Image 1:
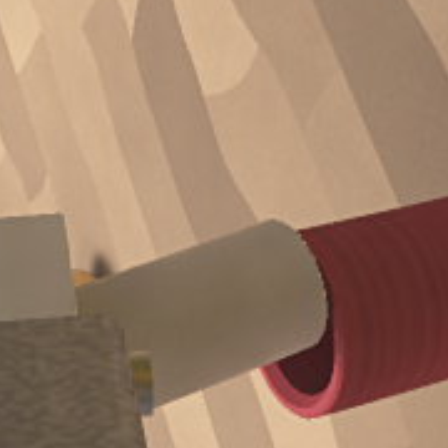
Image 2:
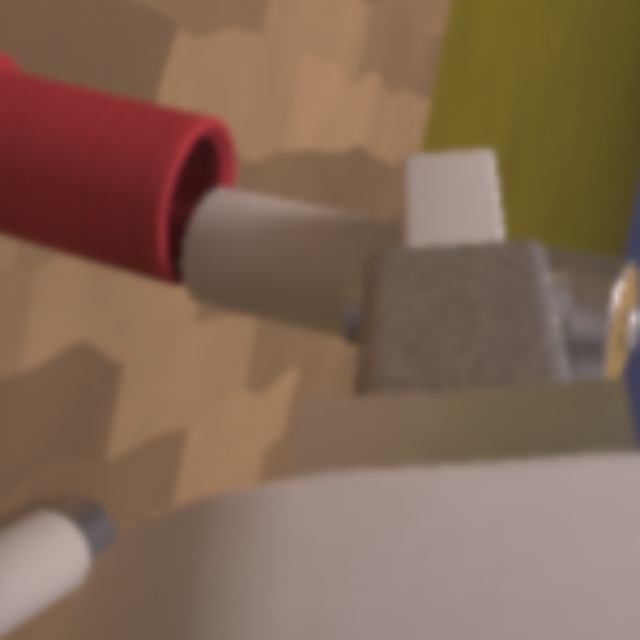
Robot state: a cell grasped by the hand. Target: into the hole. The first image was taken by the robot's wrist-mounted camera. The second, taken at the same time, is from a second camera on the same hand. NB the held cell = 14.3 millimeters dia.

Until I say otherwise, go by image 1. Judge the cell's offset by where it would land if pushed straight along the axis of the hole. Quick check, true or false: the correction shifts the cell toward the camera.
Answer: False
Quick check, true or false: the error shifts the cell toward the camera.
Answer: True
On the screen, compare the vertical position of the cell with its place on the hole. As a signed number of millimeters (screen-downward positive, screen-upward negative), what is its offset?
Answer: -5 mm
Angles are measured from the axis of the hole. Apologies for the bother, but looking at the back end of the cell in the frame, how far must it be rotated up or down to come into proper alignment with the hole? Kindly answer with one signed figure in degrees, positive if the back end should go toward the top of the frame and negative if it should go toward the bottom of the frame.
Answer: +7.3°
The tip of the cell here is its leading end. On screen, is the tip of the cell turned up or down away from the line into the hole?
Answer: up
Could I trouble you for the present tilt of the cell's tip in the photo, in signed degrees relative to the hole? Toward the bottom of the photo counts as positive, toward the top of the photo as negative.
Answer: -7.3°
